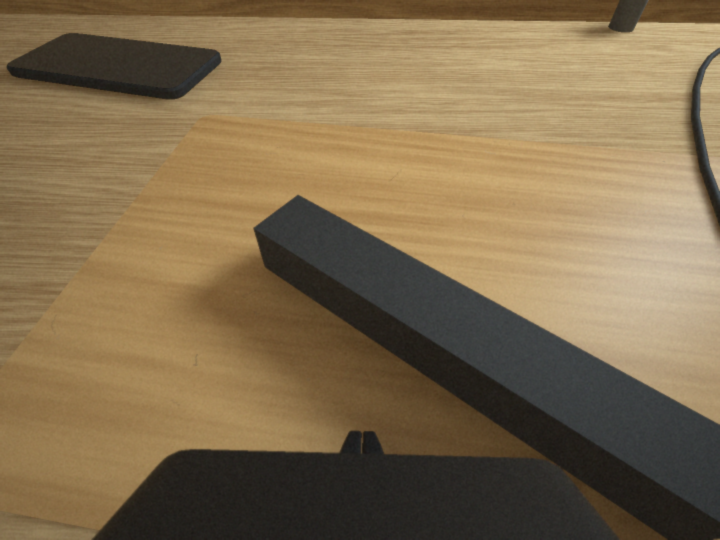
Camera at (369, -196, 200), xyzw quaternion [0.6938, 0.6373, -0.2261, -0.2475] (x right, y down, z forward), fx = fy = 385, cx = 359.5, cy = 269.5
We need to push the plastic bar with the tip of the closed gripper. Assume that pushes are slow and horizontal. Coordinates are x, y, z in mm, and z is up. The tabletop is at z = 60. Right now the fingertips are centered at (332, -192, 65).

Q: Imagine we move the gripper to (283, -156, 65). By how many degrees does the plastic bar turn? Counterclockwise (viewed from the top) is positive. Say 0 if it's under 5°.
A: -18
